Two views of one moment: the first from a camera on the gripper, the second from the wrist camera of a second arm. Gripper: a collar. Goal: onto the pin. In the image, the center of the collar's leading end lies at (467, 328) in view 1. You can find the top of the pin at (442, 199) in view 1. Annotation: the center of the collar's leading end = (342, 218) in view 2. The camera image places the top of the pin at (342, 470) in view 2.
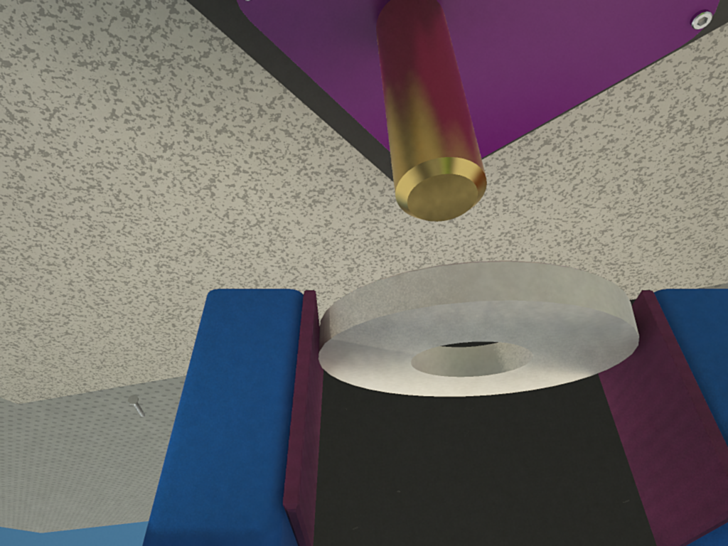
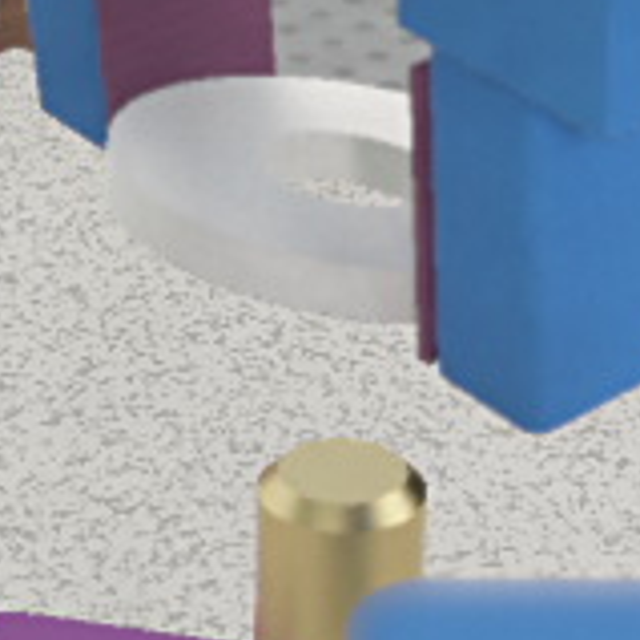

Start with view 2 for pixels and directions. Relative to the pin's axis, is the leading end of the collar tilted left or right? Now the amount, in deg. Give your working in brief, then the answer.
Leading end at (342, 218)
10 mm back along its center line: (359, 117)
If it were straight, that would be at (345, 118)
The difference has a component of 14.4 px right
At about 10.95 px/mm, that's 14.4 / 10.95 = 1.3 mm
Its tail end leans asin(1.3 / 10) = 7° that way, so its leading end points left
Answer: 7° left

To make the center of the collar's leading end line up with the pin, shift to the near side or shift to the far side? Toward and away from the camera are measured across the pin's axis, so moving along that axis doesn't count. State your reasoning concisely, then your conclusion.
View 2: leading end at (342, 218), pin at (342, 470)
View 1: leading end at (467, 328), pin at (442, 199)
Let g be the gap along the axis, d the offset away from view 2's camera, and s the offset to the right in view 2
s ≈ -0.7 mm
In view 2 it looks 23.3 mm out along the axis: 0.87 g + 0.5 d = 23.3
In view 1 it looks 0.2 mm across the axis (right is positive): 0.6 d - 0.8 s = 0.2
Solving: g = 27.1 mm, d = -0.6 mm
Answer: Far side

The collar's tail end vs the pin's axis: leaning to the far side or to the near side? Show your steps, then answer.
If it were straight, the collar would be seen about 65° from end-on
It's seen about 68° from end-on
Its tail end leans 68 - 65 = 3° to the far side, so its leading end points to the near side
Answer: Far side

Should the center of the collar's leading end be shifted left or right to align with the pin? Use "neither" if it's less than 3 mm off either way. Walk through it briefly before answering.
Leading end at (342, 218), pin at (342, 470)
Gap along the axis ≈ 27.2 mm
Pushed straight on, it lands at (334, 473)
Its miss has a component of 7.4 px left
Scale that way ≈ 10.18 px/mm
Offset = 7.4 / 10.18 = 0.7 mm
Answer: neither

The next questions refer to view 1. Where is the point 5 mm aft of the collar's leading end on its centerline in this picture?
(470, 360)

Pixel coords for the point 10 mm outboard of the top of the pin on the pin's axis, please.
(450, 242)

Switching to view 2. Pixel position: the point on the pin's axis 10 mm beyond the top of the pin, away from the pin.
(345, 379)

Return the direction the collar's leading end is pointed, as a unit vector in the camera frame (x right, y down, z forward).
[-0.16, 0.87, 0.47]

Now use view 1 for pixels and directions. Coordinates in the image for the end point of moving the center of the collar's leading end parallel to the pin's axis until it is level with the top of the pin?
(442, 195)

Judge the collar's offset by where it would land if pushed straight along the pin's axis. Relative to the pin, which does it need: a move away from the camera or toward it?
away

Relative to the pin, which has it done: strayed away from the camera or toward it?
toward
